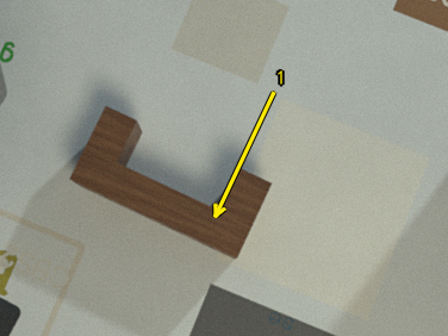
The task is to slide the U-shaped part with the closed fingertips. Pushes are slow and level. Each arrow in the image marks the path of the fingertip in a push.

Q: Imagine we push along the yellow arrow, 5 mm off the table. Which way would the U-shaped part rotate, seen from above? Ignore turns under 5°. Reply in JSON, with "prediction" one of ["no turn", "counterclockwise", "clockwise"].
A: {"prediction": "clockwise"}
